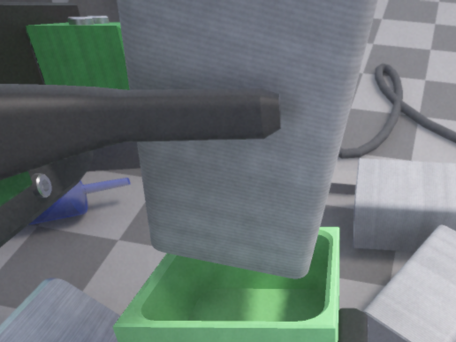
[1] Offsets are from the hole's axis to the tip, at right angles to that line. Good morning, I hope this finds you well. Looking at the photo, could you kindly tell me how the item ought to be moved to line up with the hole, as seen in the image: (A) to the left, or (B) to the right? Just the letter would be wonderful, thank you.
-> A
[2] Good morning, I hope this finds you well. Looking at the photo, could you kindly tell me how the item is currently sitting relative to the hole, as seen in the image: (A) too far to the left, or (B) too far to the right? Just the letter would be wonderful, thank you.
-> B
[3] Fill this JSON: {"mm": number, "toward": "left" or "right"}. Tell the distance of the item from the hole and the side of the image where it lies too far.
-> {"mm": 1.3, "toward": "right"}
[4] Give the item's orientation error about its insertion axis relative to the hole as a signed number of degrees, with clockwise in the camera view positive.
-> 2°
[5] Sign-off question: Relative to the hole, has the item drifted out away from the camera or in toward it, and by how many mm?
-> Out away from the camera, 6.5 mm
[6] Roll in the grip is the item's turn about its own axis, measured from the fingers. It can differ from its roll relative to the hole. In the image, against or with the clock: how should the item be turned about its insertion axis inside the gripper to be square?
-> against the clock
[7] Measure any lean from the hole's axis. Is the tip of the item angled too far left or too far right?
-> Too far left
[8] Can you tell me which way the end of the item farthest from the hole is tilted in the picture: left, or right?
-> Right
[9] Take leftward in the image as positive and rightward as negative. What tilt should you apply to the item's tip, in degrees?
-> -9°
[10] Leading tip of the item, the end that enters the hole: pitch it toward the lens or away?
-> Toward the lens
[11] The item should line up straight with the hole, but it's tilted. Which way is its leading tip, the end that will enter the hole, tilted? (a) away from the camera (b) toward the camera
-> a
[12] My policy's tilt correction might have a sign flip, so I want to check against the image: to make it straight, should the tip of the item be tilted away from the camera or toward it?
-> The tip should be tilted toward the camera.
